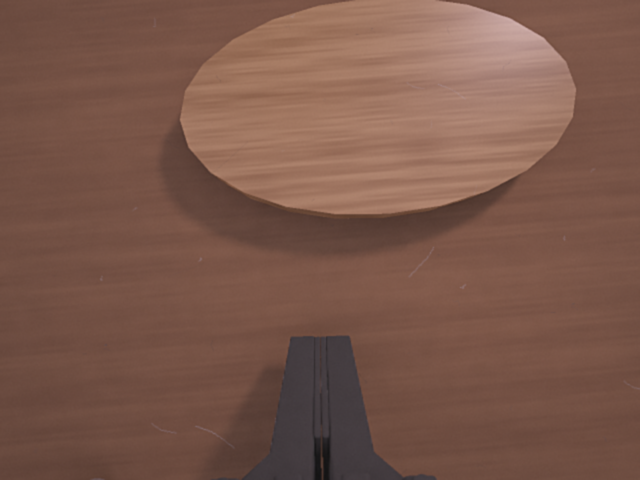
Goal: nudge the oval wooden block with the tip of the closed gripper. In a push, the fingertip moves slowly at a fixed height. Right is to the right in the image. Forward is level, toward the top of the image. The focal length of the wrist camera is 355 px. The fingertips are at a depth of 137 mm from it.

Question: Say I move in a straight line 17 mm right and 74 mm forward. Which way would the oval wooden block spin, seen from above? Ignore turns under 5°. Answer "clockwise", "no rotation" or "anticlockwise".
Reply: no rotation
